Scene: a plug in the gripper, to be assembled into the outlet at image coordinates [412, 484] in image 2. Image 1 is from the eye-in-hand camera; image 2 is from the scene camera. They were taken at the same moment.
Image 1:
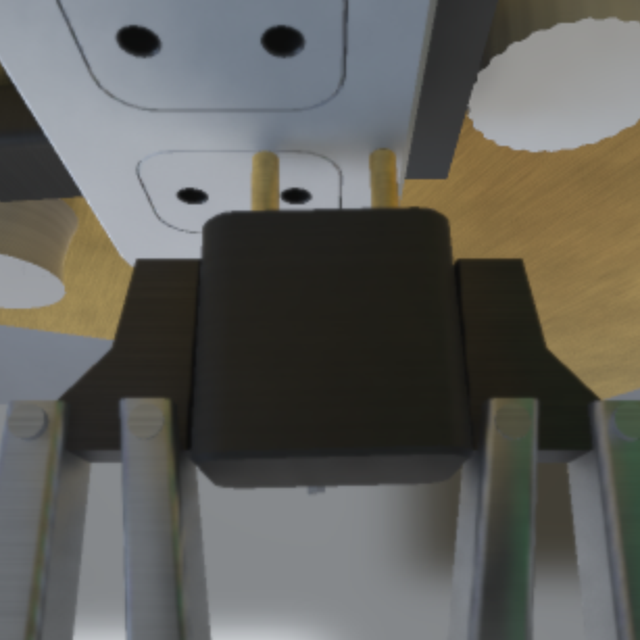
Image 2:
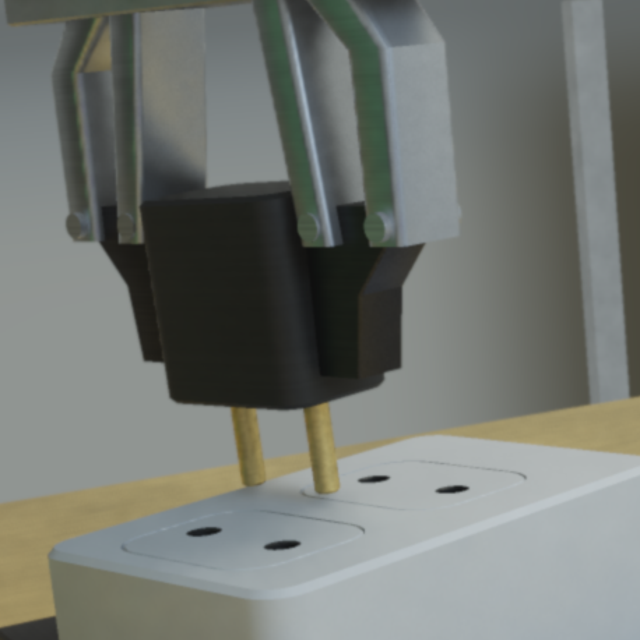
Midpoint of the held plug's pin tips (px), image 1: (323, 155)
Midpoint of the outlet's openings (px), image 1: (244, 196)
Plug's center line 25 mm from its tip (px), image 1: (327, 294)
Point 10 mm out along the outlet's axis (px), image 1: (241, 245)
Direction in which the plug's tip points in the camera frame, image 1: [-0.02, -0.92, 0.38]
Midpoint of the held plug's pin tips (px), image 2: (290, 487)
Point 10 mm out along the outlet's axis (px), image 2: (407, 427)
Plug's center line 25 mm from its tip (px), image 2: (269, 345)
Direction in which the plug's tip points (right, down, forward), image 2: [0.12, 0.97, 0.23]
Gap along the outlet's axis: 1.3 mm
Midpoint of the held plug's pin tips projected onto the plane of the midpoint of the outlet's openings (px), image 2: (291, 495)
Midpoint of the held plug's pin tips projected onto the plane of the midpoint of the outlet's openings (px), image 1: (323, 148)
